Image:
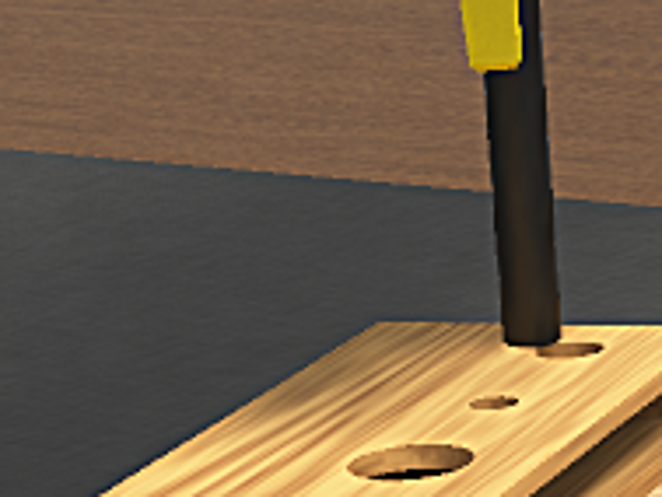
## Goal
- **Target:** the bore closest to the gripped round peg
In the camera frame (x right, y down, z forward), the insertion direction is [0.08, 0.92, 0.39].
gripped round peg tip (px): [532, 338]
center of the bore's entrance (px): [569, 349]
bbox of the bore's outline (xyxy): [535, 340, 604, 358]
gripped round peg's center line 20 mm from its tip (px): [522, 194]
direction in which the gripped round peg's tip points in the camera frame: [0.07, 0.88, 0.47]
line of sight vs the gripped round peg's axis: 71°
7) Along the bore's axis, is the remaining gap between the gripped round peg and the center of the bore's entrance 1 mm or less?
yes
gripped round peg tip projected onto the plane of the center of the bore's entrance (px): [532, 341]
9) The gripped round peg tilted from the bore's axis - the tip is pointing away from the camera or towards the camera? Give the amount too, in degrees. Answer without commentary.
5° away
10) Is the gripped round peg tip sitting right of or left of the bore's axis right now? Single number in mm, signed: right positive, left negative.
-5
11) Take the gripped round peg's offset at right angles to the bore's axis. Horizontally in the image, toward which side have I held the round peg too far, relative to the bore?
The left.
